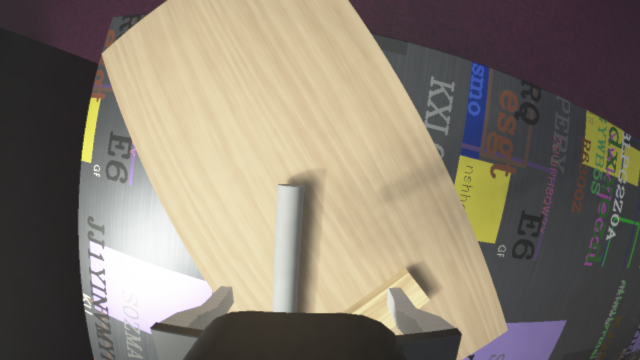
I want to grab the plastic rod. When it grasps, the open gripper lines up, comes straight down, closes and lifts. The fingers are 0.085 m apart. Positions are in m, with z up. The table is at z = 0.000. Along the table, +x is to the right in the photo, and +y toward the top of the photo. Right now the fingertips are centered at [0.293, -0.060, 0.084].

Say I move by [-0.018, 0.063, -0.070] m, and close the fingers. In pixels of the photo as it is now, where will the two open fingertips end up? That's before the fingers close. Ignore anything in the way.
[234, 174] and [348, 172]

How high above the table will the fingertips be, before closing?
0.013 m

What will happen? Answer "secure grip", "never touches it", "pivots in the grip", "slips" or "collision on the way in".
never touches it

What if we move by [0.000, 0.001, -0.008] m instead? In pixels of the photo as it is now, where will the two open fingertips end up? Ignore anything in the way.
[236, 287] and [385, 288]

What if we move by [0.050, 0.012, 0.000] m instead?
[323, 279] and [473, 270]
